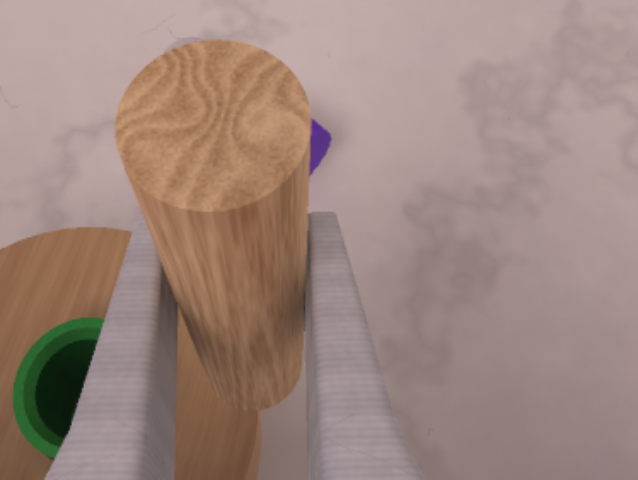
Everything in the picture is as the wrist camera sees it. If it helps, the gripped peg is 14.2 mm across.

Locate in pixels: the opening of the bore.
(82, 386)
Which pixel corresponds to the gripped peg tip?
(253, 358)
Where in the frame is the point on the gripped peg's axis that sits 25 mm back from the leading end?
(244, 305)
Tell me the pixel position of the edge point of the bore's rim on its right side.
(131, 386)
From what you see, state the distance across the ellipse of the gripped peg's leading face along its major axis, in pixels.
102
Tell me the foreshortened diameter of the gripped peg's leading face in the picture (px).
98
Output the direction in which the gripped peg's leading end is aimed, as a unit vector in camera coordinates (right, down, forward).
[0.02, 0.52, 0.85]
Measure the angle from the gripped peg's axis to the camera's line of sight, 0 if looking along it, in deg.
14
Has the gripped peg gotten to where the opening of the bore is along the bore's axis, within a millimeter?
No
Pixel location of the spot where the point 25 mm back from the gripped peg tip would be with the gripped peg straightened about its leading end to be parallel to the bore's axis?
(247, 304)
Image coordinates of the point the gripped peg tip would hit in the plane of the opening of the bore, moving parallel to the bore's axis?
(254, 369)
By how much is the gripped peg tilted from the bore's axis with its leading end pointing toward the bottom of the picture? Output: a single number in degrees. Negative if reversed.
0
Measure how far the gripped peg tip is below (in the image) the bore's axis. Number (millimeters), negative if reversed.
-2.4
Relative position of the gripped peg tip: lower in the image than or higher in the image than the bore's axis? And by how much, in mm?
2.4 mm higher
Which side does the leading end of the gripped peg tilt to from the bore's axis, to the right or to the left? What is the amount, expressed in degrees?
1° right
